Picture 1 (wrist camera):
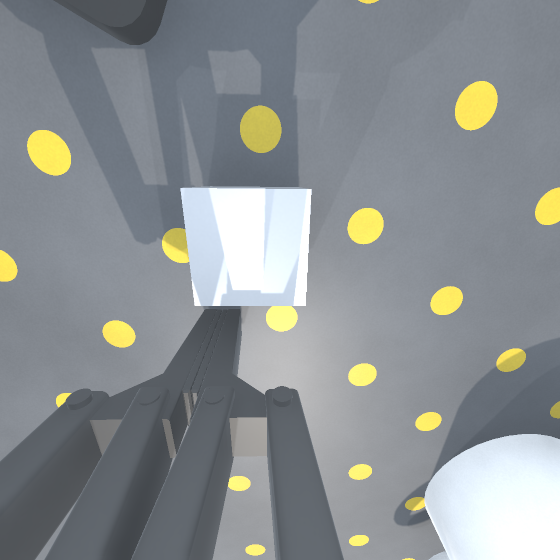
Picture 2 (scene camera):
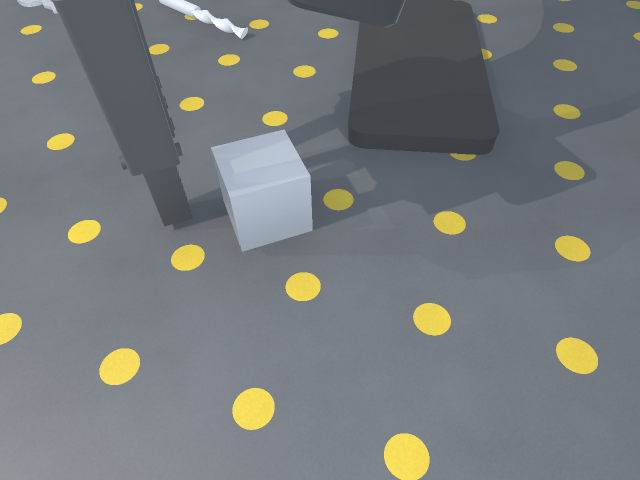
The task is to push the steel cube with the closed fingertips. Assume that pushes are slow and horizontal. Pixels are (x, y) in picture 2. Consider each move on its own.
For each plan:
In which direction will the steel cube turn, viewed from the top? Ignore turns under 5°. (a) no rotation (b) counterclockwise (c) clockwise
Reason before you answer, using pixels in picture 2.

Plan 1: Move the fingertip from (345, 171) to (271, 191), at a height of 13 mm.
Center of mass: (263, 190)
The line of the push goes through the center of mass.
That leaves almost no lever to turn it.
Answer: a

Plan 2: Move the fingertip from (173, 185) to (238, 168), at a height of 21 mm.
Center of mass: (263, 190)
Looking along the push, its line passes 11 mm left of the center of mass.
Pushing on the left turns it clockwise.
Answer: c

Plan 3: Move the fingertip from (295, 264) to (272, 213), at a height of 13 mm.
Center of mass: (263, 190)
The line of the push goes through the center of mass.
That leaves almost no lever to turn it.
Answer: a

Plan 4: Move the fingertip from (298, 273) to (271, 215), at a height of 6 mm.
Center of mass: (263, 190)
The line of the push goes through the center of mass.
That leaves almost no lever to turn it.
Answer: a

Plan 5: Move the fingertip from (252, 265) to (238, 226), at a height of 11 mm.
Center of mass: (263, 190)
Looking along the push, its line passes 14 mm left of the center of mass.
Pushing on the left turns it clockwise.
Answer: c

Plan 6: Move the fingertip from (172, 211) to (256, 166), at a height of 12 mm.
Center of mass: (263, 190)
Looking along the push, its line passes 18 mm left of the center of mass.
Pushing on the left turns it clockwise.
Answer: c
